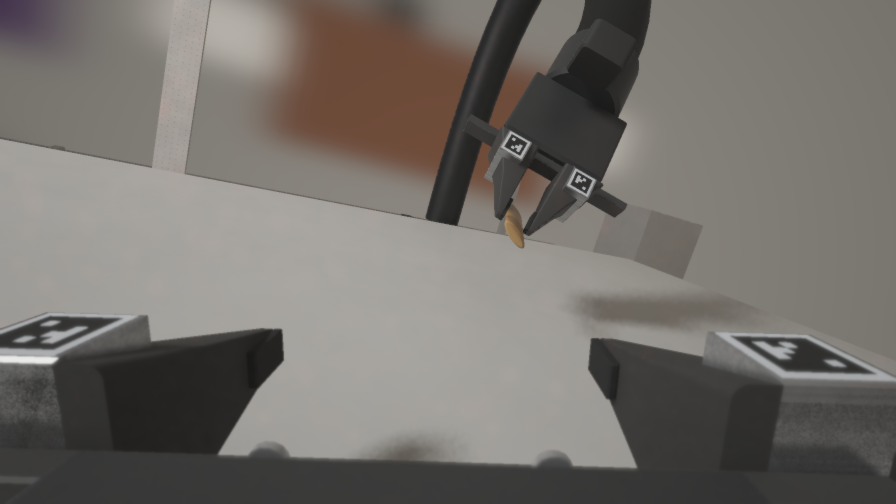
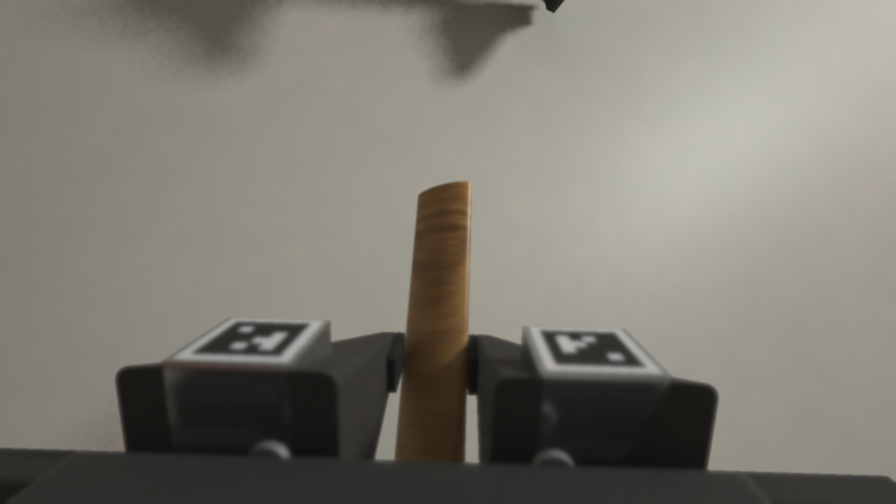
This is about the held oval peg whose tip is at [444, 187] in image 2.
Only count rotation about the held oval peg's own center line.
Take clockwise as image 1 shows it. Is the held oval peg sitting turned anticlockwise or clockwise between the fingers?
Clockwise
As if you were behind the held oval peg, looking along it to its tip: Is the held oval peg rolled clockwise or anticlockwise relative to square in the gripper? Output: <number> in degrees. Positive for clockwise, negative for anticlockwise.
-27
